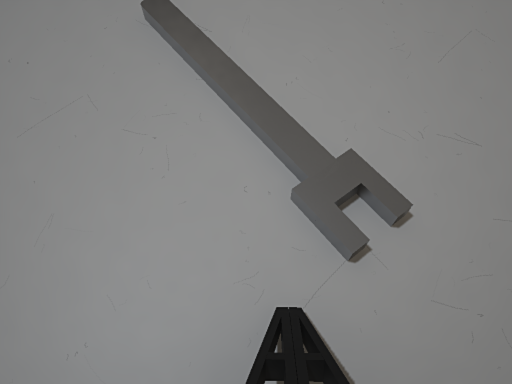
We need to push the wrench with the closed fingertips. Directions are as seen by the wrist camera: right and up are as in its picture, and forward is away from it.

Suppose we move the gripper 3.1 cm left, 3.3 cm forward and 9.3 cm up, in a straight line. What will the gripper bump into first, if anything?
Nothing
